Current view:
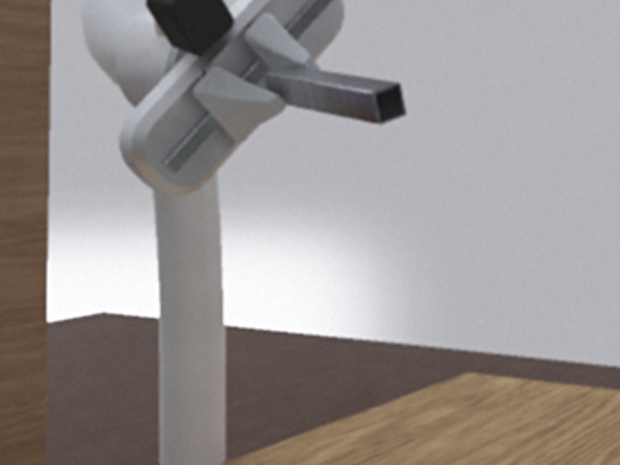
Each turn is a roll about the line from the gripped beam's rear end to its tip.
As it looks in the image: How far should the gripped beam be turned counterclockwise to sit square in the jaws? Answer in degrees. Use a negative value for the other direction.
+29
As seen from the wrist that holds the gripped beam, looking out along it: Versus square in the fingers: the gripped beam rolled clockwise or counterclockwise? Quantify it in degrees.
29° counterclockwise
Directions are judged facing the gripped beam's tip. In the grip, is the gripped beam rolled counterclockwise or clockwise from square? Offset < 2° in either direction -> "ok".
clockwise
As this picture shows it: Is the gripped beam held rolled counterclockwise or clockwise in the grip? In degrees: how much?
29° clockwise
